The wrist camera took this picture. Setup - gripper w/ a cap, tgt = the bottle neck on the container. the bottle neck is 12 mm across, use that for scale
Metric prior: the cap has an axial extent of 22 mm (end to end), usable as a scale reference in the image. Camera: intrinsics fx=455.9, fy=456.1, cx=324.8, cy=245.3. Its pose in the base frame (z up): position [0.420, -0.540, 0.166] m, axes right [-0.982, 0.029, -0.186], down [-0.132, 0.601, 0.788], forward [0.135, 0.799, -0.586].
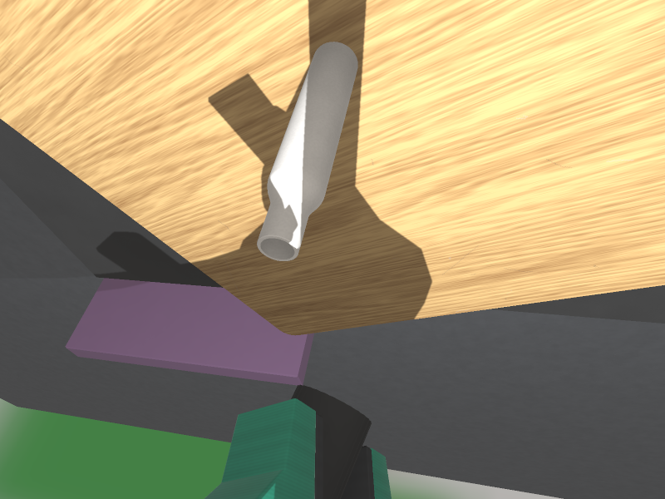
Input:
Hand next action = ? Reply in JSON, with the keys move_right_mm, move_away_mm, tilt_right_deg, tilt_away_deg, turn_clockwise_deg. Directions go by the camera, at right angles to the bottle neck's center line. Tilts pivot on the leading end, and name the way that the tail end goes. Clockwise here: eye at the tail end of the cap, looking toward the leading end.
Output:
{"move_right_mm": -22.1, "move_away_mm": 10.2, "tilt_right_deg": 14, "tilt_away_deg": -11, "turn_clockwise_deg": 0}
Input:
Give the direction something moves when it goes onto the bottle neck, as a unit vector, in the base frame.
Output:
[0.00, 0.00, -1.00]
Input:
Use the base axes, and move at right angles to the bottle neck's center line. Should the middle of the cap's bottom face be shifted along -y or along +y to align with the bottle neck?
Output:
+y
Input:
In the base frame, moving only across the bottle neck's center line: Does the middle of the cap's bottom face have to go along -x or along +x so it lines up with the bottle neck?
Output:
+x
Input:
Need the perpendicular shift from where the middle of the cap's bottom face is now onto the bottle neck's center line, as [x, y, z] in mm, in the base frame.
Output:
[23.6, 6.0, 0.0]
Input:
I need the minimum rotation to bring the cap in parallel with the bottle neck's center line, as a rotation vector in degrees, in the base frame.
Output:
[8, -15, 0]
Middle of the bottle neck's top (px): (277, 249)
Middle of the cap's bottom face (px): (333, 404)
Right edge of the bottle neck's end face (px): (298, 254)
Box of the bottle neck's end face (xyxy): [256, 235, 298, 261]
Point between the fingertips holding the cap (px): (318, 438)
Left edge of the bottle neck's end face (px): (256, 244)
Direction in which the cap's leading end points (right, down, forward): [0.43, -0.80, 0.42]
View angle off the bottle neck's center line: 56.1°
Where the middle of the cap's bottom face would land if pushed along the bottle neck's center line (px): (361, 247)
